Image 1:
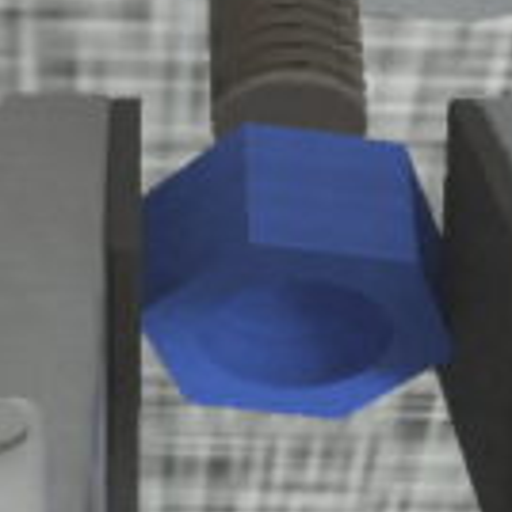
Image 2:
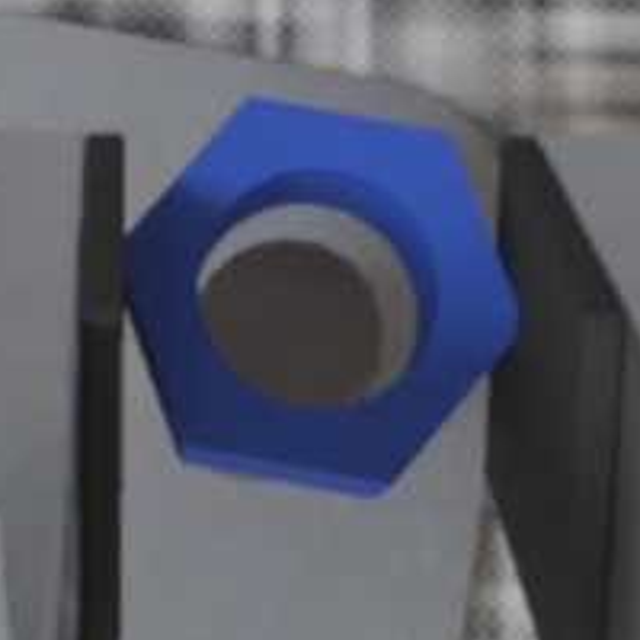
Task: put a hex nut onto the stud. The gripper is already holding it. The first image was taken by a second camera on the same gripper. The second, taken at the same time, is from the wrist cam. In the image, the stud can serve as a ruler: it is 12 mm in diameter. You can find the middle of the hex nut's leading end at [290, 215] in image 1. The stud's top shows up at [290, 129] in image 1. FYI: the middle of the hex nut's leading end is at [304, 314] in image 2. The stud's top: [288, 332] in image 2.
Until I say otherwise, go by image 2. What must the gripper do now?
It's lined up and straight, so push it straight on.
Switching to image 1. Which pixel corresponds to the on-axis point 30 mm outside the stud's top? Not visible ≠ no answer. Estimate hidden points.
[311, 494]
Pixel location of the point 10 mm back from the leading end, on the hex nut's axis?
[297, 334]
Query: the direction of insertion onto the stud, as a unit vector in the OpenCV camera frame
[0.00, -0.72, 0.69]
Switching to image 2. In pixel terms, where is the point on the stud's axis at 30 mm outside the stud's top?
[331, 244]
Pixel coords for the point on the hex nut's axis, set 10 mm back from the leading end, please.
[319, 286]
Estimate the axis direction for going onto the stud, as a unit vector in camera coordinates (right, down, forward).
[-0.01, 0.27, 0.96]
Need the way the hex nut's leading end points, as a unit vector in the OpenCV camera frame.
[-0.01, 0.27, 0.96]
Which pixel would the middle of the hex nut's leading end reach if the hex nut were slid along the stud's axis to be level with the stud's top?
[294, 334]
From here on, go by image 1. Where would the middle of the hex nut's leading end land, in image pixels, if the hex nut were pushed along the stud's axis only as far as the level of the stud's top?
[285, 128]
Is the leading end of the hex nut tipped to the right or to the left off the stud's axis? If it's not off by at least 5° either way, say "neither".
neither
